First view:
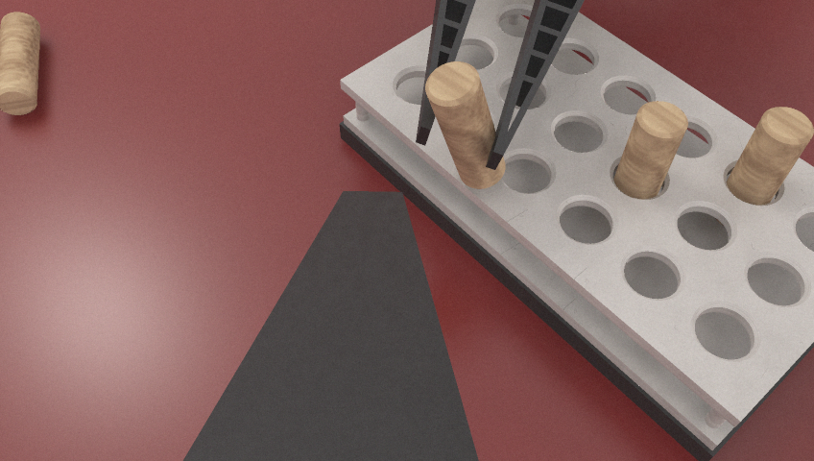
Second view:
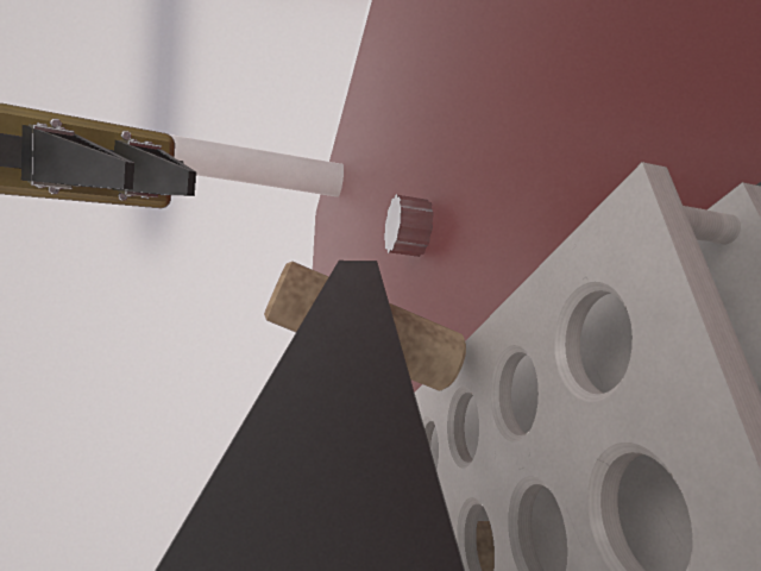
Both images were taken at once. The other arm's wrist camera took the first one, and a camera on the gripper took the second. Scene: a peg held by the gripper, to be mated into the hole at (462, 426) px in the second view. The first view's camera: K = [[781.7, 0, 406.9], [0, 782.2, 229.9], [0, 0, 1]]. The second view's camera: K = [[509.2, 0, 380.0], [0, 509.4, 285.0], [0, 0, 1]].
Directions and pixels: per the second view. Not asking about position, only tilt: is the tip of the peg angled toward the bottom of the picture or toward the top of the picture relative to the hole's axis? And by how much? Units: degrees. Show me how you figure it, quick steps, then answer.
Tip at (453, 363)
30 mm back along its center line: (346, 318)
If it were straight, that would be at (338, 353)
The difference has a component of 36.0 px toward the top of the picture
At about 4.09 px/mm, that's 36.0 / 4.09 = 8.8 mm
Its rear end leans asin(8.8 / 30) = 17° that way, so its tip points toward the bottom of the picture
So: down, 17°

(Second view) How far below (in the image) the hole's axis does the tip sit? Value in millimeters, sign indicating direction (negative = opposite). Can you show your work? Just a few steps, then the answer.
Tip at (453, 363), hole at (462, 426)
Gap along the axis ≈ 4.2 mm
Pushed straight in, it lands at (468, 364)
Its miss has a component of 62.1 px toward the top of the picture
Scale that way ≈ 3.96 px/mm
Offset = 62.1 / 3.96 = 15.7 mm
So: -15.7
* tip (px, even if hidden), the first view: (482, 170)
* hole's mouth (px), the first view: (526, 170)
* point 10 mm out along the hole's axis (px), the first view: (530, 151)
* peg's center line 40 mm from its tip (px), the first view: (457, 99)
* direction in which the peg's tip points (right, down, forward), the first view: [0.26, 0.45, 0.85]
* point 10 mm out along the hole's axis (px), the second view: (425, 424)
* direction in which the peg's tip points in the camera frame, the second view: [0.90, 0.39, 0.16]
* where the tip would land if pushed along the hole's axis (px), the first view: (481, 178)

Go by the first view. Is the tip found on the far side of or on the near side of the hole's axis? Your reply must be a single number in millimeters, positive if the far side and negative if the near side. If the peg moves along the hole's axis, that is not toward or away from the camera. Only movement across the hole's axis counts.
-6.5

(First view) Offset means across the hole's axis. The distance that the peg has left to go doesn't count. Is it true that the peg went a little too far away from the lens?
No
